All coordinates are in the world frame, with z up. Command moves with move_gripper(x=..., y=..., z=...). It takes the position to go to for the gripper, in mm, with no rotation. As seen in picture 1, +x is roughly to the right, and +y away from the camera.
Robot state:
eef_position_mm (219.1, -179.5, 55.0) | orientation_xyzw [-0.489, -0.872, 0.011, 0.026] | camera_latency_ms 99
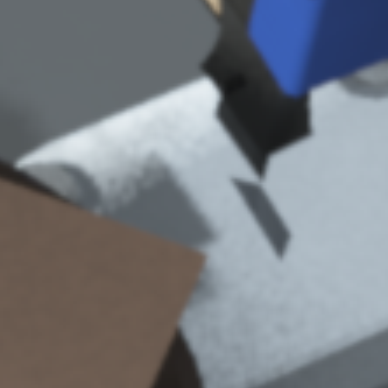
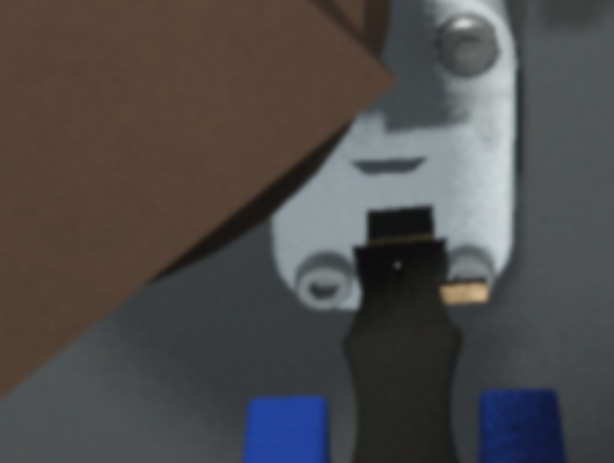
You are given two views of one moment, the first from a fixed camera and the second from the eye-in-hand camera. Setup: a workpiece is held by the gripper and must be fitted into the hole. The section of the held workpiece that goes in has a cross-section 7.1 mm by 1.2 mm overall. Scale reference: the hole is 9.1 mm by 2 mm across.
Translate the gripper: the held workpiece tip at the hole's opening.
move_gripper(x=221.6, y=-179.0, z=43.7)
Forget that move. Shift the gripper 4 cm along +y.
move_gripper(x=219.1, y=-139.5, z=55.0)
